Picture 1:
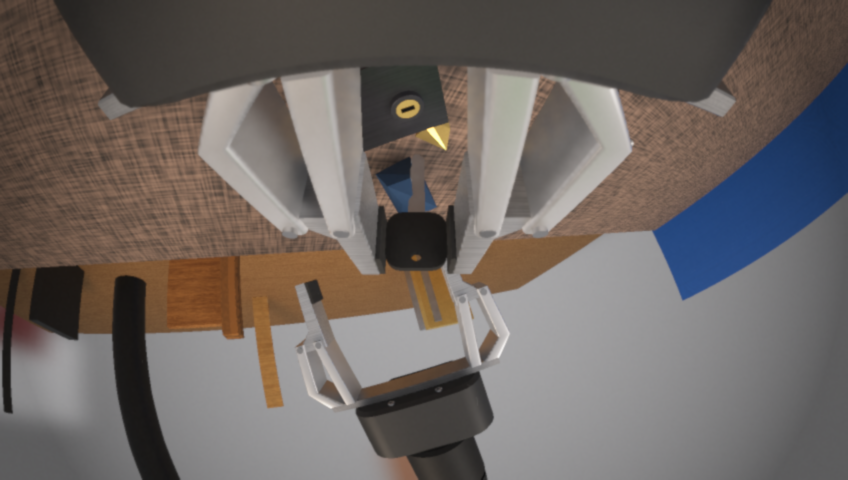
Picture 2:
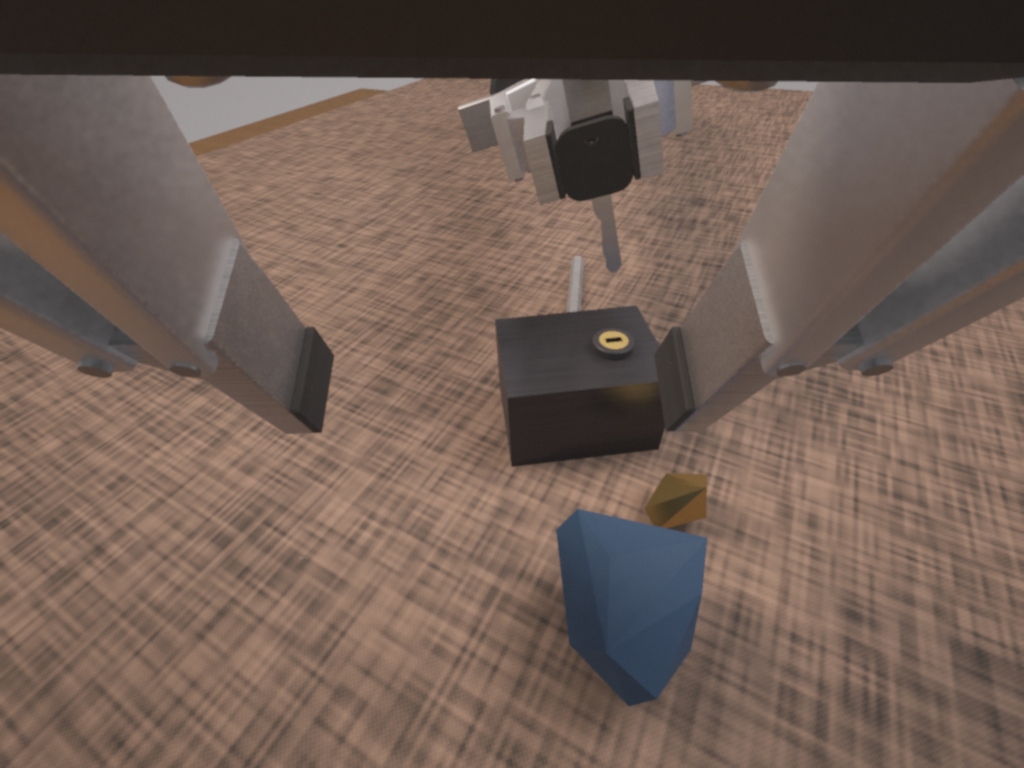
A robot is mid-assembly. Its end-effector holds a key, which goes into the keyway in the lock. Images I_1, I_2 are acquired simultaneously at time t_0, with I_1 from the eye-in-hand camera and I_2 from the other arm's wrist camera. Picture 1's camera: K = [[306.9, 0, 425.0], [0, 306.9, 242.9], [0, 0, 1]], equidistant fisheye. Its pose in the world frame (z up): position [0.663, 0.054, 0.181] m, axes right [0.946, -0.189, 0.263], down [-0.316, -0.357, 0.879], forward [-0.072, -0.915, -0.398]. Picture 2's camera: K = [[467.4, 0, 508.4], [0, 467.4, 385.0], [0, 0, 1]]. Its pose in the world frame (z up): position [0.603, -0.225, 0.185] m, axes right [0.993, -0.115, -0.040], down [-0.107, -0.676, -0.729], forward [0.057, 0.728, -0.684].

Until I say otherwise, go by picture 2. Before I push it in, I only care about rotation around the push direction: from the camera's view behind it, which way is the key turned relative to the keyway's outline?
Clockwise

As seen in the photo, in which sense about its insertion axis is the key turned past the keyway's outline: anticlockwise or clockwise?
clockwise

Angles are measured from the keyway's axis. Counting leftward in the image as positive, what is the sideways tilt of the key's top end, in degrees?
14°

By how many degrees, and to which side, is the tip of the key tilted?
14° to the right
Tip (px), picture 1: (416, 156)
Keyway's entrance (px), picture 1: (407, 109)
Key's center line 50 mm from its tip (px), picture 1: (416, 254)
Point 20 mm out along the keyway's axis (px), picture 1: (417, 133)
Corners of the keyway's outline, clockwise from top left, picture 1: (400, 109), (414, 104), (415, 109), (402, 113)
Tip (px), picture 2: (613, 270)
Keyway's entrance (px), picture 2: (613, 339)
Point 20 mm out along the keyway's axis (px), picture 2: (619, 302)
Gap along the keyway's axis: 35.1 mm
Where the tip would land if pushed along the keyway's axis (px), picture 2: (605, 339)
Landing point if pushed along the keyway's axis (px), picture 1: (400, 110)
